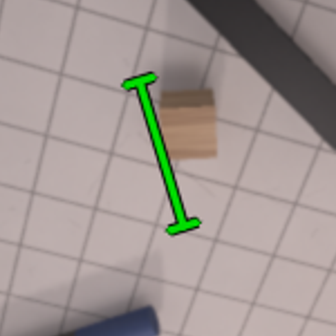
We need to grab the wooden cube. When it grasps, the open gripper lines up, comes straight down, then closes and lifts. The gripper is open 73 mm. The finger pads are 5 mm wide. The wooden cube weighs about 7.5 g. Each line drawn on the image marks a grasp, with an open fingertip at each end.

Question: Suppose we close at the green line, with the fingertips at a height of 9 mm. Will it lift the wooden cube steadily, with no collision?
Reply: No.
